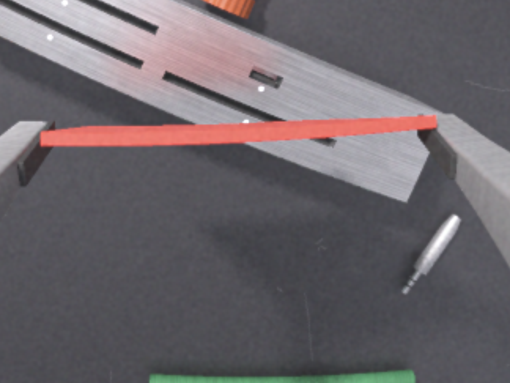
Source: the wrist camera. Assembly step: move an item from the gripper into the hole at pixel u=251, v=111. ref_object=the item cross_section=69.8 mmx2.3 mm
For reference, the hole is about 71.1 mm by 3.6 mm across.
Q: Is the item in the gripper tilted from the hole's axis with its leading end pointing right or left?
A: Left
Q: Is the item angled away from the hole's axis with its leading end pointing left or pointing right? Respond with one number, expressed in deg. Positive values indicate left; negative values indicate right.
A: 3
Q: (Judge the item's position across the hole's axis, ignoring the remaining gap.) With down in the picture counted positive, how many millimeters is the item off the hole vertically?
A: -3.4 mm
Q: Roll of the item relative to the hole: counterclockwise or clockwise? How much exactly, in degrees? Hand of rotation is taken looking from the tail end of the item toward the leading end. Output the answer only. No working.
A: Counterclockwise, 25°
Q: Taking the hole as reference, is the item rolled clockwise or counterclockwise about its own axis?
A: Counterclockwise
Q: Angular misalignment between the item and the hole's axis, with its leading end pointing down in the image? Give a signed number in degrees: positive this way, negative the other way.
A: 12
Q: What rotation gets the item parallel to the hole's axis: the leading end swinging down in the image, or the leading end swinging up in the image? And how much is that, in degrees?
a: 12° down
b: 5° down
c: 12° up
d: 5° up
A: c
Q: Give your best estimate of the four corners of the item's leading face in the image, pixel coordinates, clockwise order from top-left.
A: [89, 126], [305, 119], [305, 127], [89, 133]
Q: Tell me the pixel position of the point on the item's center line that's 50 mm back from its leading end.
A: [216, 131]
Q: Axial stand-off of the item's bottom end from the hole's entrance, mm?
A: Can't tell exactly from nearly end-on: roughly 30 to 57 mm. A look from the side would settle it.
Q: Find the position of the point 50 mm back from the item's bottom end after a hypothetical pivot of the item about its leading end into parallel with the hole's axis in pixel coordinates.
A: [207, 174]
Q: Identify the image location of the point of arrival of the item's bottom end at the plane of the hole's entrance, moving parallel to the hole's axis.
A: [194, 103]
